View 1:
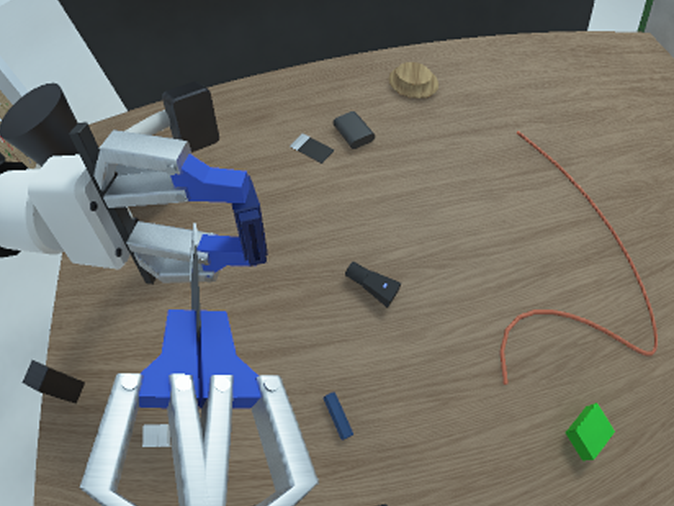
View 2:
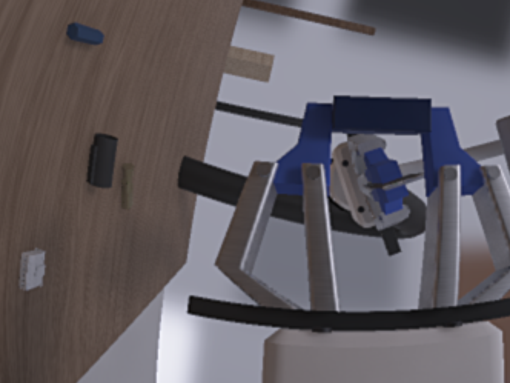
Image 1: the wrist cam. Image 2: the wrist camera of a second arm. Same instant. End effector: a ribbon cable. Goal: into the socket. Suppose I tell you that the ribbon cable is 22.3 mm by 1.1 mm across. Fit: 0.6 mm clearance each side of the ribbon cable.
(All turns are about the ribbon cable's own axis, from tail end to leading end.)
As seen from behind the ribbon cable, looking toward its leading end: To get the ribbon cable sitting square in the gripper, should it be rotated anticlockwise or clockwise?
clockwise

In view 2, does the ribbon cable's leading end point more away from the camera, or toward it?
toward

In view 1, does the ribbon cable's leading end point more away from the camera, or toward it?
away

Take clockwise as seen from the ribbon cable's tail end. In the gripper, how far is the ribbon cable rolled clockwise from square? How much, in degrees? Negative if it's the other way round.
-3.0

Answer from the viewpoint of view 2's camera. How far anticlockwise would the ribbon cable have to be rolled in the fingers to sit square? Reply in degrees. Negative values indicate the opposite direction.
3.0

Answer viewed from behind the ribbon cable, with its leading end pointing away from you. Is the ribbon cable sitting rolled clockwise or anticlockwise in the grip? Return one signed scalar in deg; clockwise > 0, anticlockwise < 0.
-3.0
